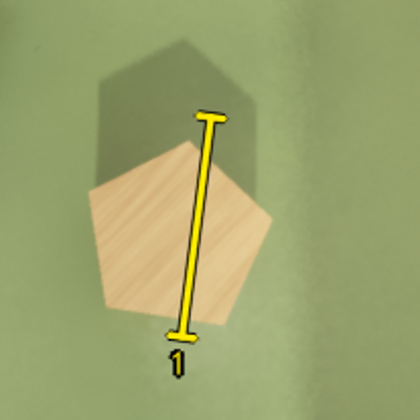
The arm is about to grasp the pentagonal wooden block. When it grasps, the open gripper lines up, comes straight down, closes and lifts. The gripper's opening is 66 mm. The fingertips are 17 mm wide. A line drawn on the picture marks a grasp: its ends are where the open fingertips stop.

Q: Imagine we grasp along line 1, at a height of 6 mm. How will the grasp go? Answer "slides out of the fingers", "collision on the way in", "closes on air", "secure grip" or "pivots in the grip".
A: secure grip
